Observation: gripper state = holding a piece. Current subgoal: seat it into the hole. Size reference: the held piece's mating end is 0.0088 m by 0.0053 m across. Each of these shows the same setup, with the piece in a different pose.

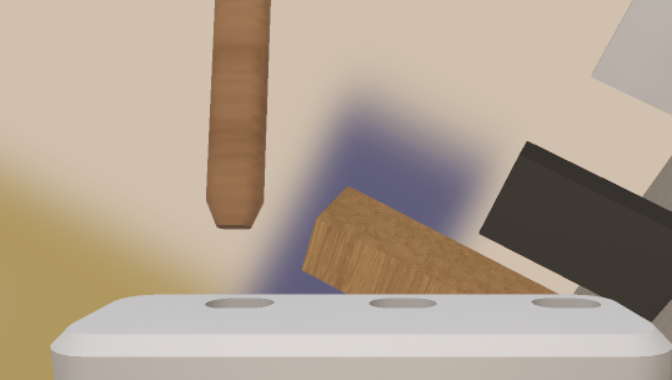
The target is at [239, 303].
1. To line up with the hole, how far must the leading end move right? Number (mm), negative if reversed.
0

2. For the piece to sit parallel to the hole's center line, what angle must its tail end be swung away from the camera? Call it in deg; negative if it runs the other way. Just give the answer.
-18

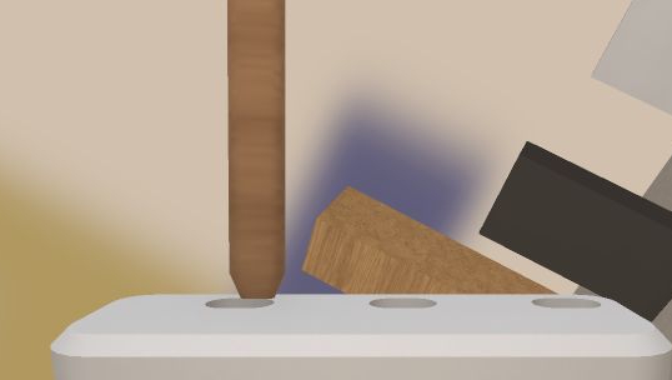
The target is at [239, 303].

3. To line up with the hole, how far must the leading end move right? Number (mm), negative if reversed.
-3

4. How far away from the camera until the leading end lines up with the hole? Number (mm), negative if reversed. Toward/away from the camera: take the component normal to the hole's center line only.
-1

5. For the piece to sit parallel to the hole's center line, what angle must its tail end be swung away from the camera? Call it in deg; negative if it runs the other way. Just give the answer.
-8

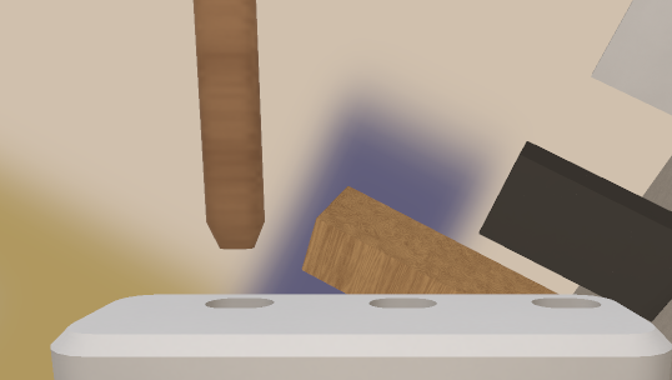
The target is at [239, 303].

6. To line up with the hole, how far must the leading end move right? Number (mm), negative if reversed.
0

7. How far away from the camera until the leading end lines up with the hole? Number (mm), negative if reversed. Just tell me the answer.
0

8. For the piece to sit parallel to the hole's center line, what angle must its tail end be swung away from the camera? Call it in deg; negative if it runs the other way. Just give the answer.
0

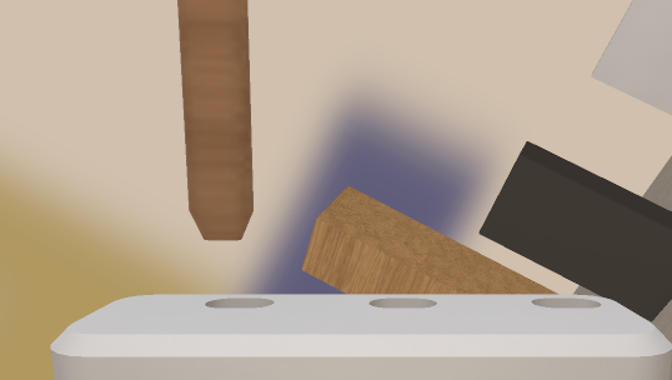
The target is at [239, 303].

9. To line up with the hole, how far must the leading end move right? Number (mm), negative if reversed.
2

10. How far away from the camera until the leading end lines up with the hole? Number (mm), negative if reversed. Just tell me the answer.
8

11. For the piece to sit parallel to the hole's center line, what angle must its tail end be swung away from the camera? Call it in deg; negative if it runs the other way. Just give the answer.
3

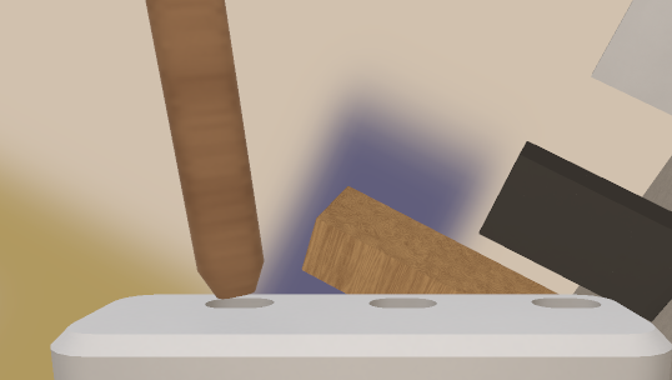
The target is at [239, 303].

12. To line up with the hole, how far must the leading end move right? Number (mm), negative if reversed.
0

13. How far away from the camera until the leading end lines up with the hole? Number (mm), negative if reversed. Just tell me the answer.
13

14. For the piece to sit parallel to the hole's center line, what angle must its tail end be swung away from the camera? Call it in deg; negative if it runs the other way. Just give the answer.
7
